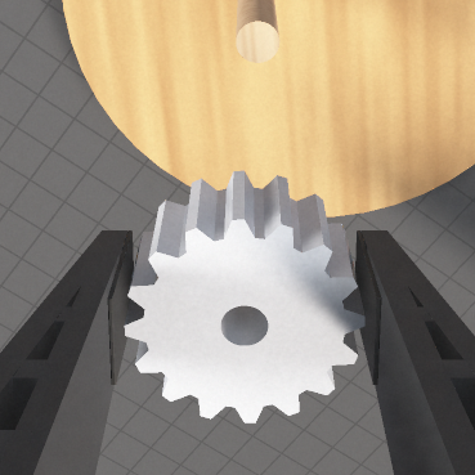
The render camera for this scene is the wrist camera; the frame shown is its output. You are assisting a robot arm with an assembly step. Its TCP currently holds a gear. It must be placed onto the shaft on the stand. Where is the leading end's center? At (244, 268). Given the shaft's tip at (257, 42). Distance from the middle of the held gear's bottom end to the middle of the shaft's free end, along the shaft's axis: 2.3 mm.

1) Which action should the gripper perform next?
Shift the gear 2.6 mm right and 38.1 mm to the near side. Then slide it straight on.

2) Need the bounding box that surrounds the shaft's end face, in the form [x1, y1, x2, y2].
[236, 21, 279, 62]

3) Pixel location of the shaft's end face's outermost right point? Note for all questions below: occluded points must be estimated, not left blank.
(279, 42)

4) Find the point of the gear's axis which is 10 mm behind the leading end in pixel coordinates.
(244, 304)

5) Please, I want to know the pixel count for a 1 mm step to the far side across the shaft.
6.3

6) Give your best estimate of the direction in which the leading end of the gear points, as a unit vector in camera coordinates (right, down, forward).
[0.00, -0.33, 0.94]

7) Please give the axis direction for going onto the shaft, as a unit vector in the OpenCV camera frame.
[0.00, -0.33, 0.94]

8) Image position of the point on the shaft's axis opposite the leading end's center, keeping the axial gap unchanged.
(258, 46)

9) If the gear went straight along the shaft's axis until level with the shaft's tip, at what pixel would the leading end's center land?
(244, 260)
